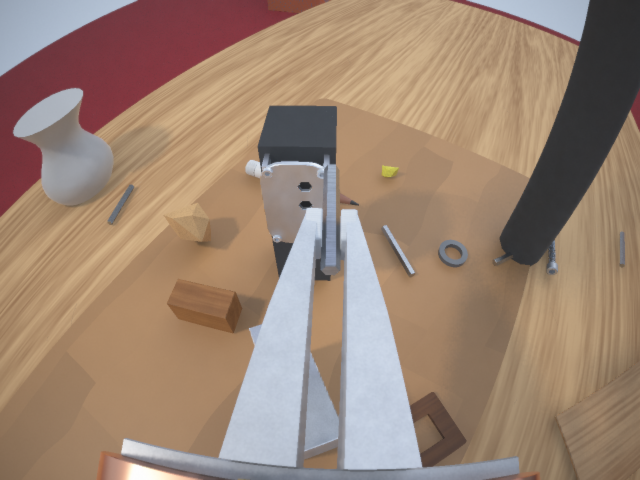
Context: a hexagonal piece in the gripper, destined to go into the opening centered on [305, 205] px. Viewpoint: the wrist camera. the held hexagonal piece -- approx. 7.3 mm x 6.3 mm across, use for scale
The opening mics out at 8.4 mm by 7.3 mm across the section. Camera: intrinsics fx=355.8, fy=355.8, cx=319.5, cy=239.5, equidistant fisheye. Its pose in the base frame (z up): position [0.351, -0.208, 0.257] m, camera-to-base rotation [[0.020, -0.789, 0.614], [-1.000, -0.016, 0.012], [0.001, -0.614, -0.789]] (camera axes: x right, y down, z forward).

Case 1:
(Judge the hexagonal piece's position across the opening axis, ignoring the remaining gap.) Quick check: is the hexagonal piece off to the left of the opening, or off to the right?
It's off to the right.
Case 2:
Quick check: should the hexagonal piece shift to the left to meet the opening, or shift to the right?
It should shift to the left.
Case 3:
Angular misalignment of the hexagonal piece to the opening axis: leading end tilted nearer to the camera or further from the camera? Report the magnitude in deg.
1° further
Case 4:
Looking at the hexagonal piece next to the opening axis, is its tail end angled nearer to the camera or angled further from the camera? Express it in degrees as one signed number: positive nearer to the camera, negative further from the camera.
1
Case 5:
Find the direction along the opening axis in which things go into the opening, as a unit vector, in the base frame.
[1.00, -0.02, 0.00]
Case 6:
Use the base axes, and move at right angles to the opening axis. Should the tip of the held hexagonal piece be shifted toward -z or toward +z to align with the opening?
-z
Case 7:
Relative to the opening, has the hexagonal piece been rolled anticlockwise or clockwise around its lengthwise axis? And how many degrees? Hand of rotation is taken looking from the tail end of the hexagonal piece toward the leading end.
Hard to tell from this view: probably between 12° clockwise and 16° anticlockwise. A closer look or another angle would help.
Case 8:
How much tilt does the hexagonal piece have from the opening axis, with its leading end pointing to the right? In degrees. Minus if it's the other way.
-1
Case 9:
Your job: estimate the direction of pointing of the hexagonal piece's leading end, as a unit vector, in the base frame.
[1.00, -0.01, -0.02]
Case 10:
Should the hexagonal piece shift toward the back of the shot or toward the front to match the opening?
Toward the back
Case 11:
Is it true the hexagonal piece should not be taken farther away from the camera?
No
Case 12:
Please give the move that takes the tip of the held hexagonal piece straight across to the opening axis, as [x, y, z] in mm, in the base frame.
[0.3, 14.4, -42.9]
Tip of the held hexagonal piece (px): [331, 169]
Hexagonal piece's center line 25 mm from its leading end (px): [331, 207]
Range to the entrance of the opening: 20.9 cm
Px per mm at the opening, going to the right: 1.7
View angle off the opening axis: 47°
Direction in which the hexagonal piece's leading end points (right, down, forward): [0.03, -0.78, 0.63]
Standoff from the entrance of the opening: 1.67 cm
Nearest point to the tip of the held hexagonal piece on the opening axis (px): [303, 227]
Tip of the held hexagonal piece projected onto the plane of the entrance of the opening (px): [332, 147]
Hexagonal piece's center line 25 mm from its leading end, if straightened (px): [330, 208]
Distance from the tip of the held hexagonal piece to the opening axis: 4.52 cm
